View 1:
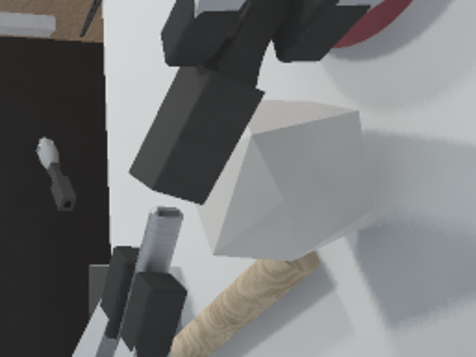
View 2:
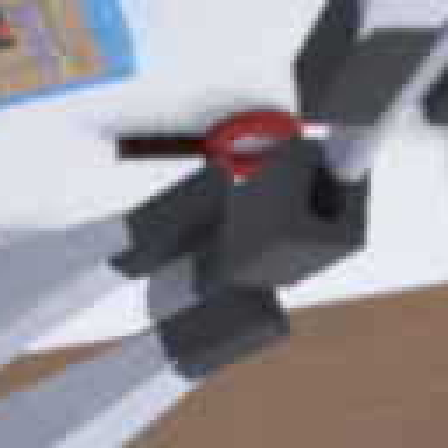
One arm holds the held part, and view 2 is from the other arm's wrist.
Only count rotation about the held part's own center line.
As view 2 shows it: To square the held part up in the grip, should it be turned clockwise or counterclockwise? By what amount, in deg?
Counterclockwise, 15 degrees

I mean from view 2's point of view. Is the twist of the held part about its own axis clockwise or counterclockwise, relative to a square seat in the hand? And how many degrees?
Clockwise, 15 degrees
